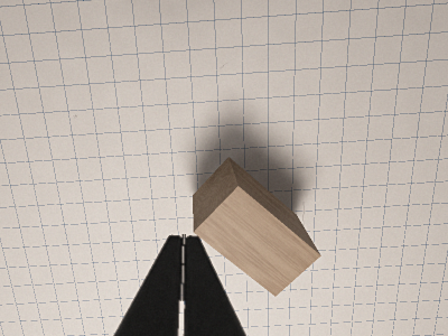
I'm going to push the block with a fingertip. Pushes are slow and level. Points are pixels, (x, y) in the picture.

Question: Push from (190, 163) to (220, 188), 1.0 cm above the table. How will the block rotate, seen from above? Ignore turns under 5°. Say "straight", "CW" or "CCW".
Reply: straight
